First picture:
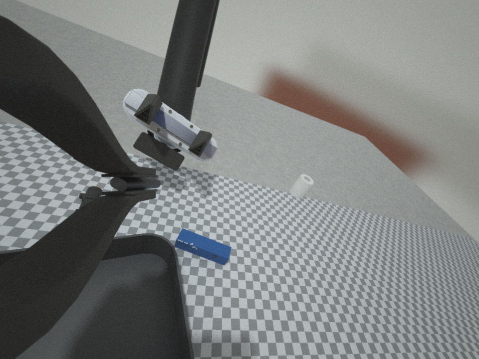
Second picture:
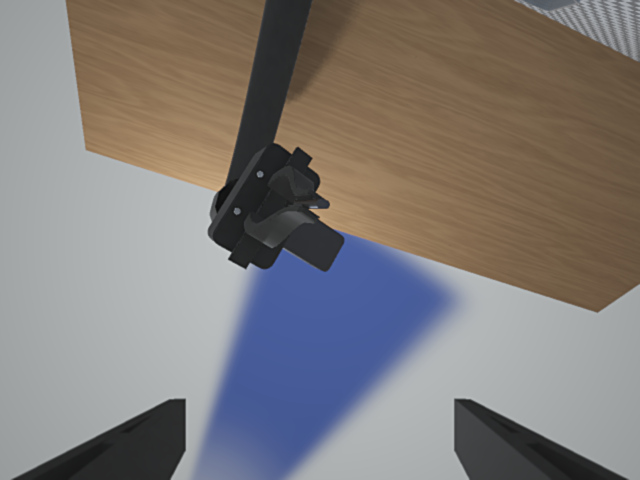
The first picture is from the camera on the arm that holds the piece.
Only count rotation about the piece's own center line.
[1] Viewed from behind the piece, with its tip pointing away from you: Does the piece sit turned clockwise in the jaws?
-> yes
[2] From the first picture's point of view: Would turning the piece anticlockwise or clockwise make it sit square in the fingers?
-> anticlockwise
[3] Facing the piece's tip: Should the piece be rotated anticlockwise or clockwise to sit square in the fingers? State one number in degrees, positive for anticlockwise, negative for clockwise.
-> -27
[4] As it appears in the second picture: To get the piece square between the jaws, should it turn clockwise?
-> yes
